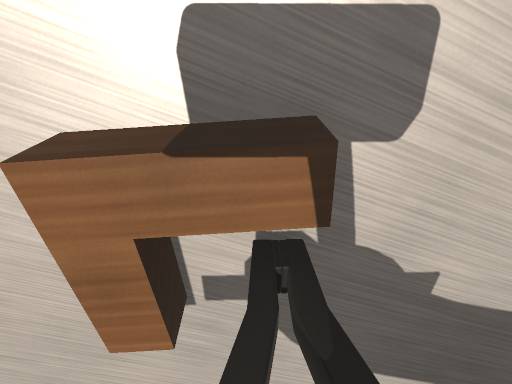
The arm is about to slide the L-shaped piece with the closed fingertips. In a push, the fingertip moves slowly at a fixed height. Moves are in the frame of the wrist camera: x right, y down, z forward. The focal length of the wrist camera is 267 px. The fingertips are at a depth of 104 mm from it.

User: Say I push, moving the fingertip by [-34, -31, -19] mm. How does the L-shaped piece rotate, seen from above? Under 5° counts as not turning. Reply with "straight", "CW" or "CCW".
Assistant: CCW

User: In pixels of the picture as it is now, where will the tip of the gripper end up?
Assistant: [176, 167]
